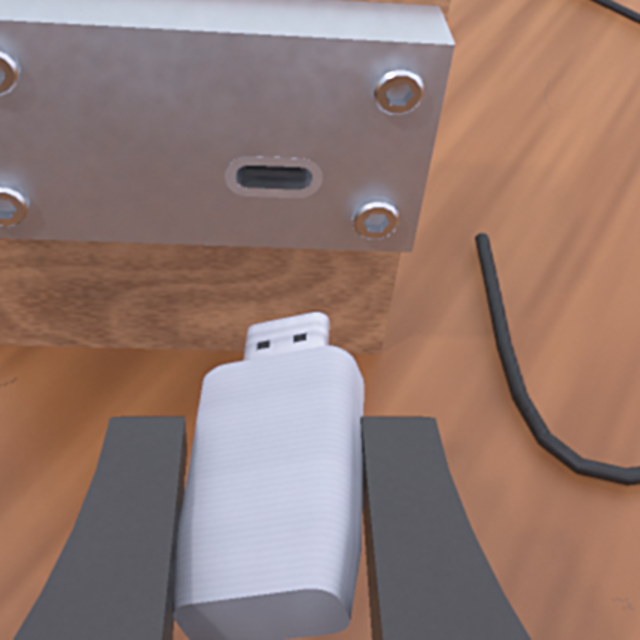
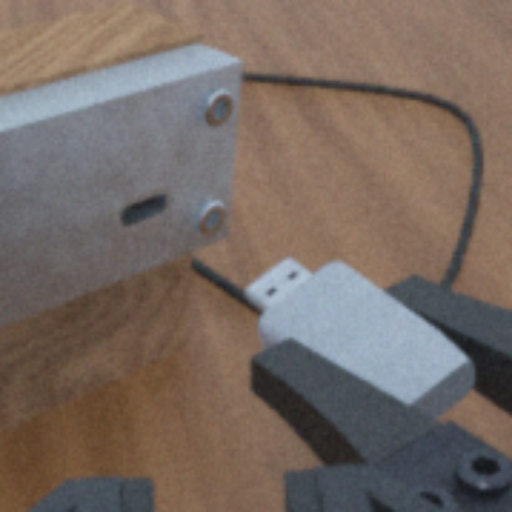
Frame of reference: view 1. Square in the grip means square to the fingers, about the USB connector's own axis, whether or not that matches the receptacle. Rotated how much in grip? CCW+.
+19.7°
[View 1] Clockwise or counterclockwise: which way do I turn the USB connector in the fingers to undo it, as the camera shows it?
clockwise
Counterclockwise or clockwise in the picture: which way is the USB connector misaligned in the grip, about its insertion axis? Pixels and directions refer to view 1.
counterclockwise
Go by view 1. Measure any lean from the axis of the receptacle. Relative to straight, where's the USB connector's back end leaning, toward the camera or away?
It's leaning away from the camera.
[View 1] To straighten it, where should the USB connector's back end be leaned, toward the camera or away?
It should be leaned toward the camera.
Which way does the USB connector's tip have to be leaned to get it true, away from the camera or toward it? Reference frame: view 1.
Away
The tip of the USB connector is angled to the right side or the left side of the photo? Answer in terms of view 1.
It is angled to the right side.
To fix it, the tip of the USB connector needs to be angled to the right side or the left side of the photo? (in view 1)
It needs to be angled to the left side.
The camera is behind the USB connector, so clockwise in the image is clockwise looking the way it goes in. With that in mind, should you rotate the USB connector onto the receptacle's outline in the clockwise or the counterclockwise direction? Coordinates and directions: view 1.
Rotate it in the clockwise direction.
